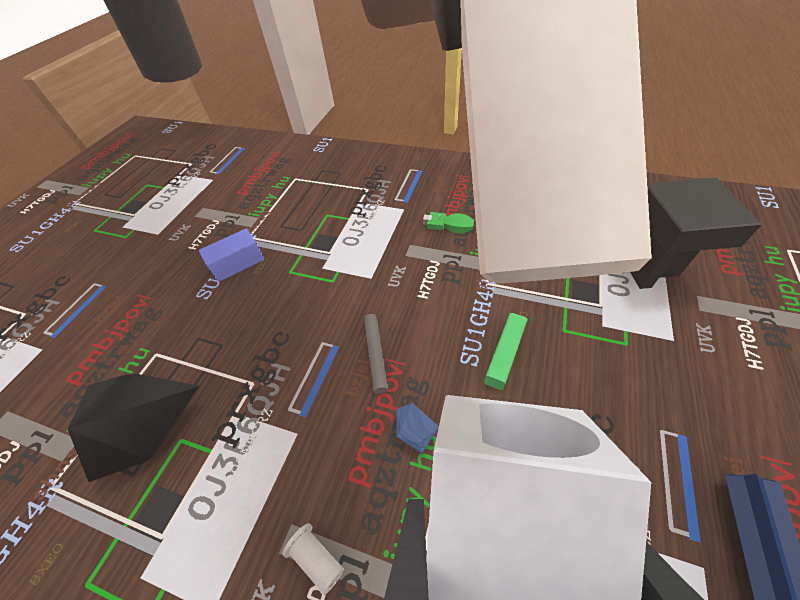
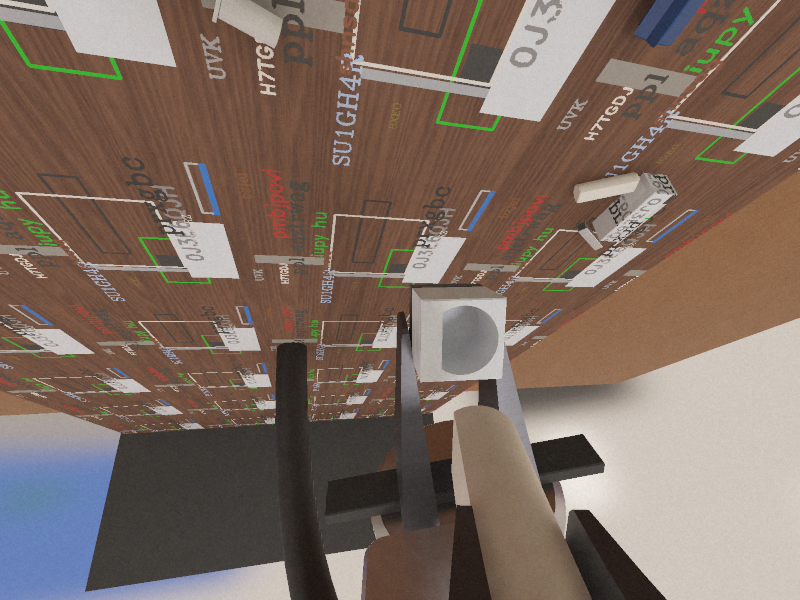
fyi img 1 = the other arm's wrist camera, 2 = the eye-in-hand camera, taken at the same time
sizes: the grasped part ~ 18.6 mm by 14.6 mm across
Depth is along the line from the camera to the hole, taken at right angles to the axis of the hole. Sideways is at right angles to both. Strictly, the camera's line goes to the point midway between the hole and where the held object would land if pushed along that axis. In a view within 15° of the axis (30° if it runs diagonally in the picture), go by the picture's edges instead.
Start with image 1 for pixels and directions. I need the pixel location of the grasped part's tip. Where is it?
(538, 278)
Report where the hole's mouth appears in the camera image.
(522, 425)
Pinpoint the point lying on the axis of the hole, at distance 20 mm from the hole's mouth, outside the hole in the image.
(532, 286)
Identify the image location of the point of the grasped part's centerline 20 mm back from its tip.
(522, 69)
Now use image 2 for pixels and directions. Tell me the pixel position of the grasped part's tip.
(475, 440)
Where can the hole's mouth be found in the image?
(463, 340)
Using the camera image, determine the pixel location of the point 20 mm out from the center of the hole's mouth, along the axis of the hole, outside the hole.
(488, 369)
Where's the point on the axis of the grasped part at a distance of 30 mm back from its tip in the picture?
(506, 564)
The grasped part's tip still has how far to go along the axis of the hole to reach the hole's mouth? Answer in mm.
20.5 mm
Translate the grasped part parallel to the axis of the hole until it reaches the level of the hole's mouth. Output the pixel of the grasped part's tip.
(453, 398)
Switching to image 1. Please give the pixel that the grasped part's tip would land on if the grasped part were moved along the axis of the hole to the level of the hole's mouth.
(522, 482)
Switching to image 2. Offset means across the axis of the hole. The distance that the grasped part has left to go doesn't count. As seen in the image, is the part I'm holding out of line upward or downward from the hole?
downward
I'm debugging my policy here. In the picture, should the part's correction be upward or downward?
Upward
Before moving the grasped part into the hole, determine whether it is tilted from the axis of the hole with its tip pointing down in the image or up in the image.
up
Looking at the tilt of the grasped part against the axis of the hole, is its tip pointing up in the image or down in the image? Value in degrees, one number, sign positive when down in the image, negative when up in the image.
-2
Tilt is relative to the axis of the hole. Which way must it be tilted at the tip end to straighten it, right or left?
left
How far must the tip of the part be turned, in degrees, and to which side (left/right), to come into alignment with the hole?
8 degrees, left
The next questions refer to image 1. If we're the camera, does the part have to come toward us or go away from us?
away from us
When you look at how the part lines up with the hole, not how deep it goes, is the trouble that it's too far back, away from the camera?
No
